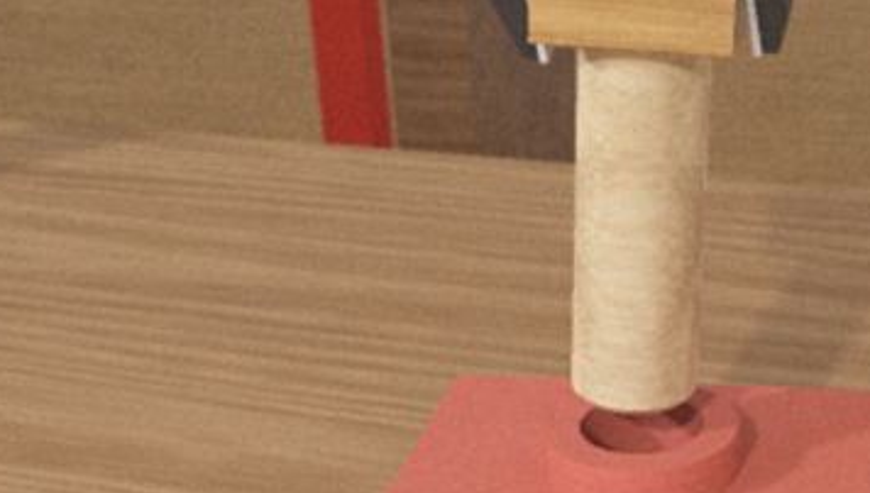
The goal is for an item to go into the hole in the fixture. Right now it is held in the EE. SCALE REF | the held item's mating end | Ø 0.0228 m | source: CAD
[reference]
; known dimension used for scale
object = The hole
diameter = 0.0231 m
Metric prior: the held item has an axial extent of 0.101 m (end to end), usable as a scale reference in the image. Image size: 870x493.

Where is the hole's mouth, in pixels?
(641, 424)

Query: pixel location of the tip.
(634, 390)

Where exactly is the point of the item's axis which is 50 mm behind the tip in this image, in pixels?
(642, 129)

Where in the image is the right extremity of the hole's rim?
(704, 421)

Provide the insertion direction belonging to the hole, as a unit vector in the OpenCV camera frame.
[0.02, 0.93, 0.36]

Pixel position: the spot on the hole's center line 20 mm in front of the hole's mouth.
(637, 324)

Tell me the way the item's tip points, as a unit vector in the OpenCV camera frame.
[-0.04, 0.94, 0.34]

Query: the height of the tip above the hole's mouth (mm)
6.1 mm

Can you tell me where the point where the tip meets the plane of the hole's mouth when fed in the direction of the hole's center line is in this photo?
(635, 420)

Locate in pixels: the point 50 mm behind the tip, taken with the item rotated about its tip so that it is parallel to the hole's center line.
(623, 131)

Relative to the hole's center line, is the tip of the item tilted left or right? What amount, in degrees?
left, 4 deg

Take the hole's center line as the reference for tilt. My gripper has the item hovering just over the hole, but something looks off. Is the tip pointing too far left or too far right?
Too far left.

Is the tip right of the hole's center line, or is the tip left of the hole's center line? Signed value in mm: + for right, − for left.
-1.1

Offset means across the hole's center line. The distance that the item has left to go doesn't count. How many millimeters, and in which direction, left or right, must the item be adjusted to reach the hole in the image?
1.1 mm, right
